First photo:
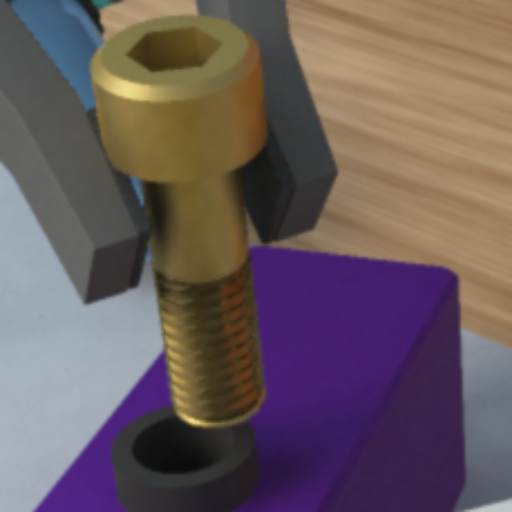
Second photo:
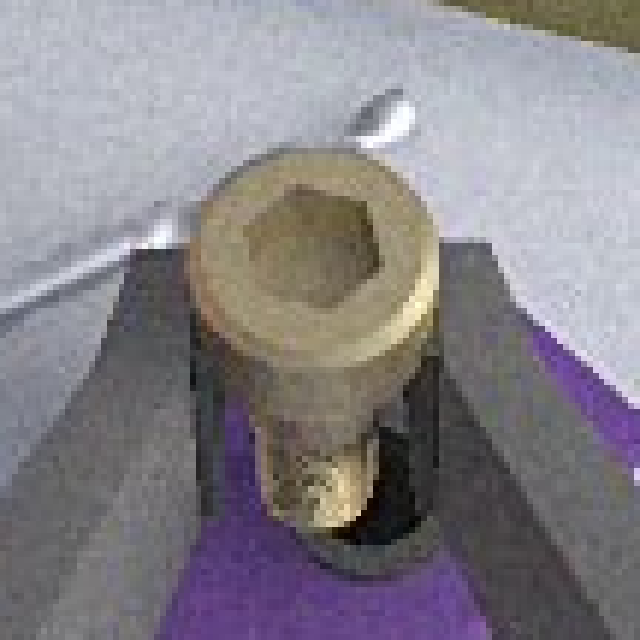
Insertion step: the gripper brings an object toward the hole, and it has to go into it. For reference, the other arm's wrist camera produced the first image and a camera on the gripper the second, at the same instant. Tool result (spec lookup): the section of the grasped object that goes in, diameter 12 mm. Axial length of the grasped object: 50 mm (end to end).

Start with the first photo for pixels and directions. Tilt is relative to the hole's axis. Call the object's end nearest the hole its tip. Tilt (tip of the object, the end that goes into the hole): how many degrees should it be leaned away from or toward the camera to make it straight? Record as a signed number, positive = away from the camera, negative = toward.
-6°

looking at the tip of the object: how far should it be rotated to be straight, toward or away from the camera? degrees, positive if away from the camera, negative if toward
-6°

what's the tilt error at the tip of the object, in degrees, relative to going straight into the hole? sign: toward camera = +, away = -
-6°

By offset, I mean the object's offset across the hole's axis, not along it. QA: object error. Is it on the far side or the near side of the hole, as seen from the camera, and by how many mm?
Far side, 1.8 mm

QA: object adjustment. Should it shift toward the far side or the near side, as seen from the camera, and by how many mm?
Near side, 1.8 mm

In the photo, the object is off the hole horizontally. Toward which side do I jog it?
The left side
